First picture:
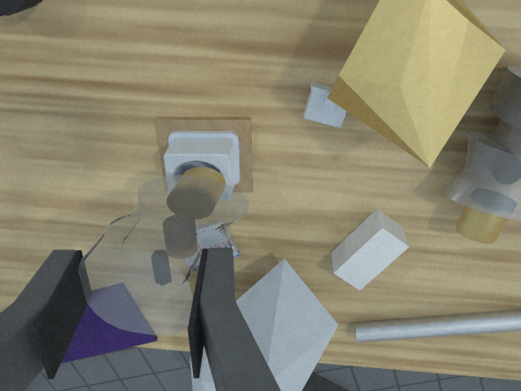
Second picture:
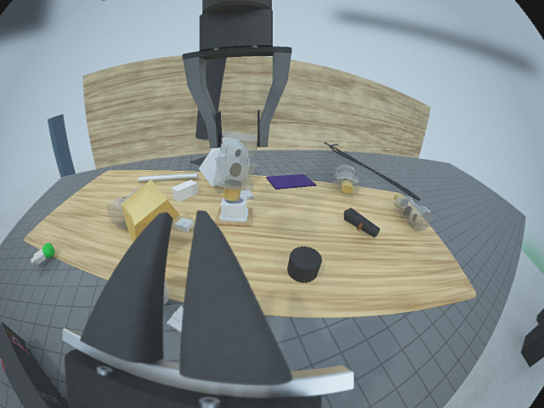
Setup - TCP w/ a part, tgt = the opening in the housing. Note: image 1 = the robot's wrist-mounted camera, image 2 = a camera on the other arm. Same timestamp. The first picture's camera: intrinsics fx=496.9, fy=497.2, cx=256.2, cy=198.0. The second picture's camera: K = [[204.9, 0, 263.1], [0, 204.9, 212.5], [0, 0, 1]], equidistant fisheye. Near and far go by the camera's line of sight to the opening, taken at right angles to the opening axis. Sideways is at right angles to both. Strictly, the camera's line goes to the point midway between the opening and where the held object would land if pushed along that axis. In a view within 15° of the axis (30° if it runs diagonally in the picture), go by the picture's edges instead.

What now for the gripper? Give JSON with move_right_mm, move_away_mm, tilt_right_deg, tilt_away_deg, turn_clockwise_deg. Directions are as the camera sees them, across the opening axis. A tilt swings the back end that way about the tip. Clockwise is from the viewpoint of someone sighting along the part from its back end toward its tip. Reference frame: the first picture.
{"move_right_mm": -3.0, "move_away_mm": 1.2, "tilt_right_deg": 7, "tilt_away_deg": -4, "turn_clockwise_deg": 0}

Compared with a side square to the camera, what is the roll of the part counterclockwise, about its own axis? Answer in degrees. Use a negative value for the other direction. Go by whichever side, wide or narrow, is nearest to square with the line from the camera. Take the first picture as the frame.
+32

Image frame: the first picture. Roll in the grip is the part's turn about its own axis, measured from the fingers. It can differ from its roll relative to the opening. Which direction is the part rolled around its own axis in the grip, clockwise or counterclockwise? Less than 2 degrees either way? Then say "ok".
ok
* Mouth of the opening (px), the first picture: [198, 177]
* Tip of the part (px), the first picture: [204, 180]
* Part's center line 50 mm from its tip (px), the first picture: [162, 249]
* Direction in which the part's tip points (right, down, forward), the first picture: [0.20, -0.51, 0.84]
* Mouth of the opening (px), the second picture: [234, 200]
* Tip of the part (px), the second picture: [231, 198]
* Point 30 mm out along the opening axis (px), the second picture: [233, 176]
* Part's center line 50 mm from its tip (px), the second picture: [237, 156]
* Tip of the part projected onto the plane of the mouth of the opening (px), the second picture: [231, 199]
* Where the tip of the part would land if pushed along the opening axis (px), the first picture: [205, 177]
